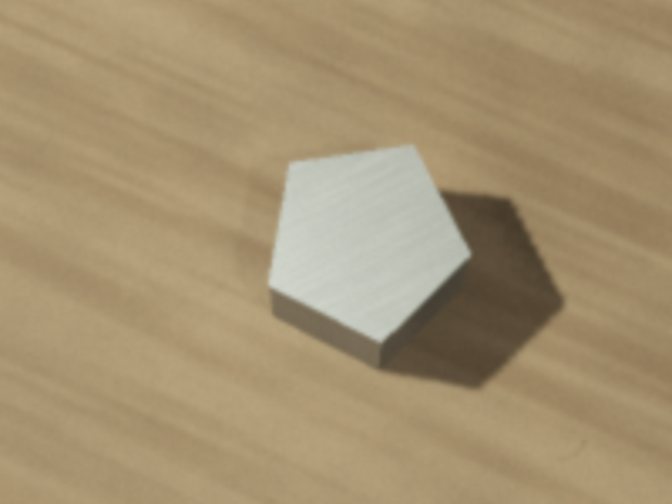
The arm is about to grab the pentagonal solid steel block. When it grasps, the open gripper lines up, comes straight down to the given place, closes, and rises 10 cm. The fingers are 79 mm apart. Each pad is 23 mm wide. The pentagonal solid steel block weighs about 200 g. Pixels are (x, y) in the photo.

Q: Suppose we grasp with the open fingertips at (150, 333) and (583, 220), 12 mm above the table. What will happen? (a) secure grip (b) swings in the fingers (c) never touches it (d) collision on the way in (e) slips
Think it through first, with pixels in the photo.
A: Way in: clear.
The fingers overlap it by 21 mm from their tips.
Width at the pads: 33 mm
Once gripped, the pads press on it head-on.
Weight: about 200 g
Center of mass: (363, 255), 4 mm horizontally from the middle of where it's gripped
The pads can hold that.
Answer: a
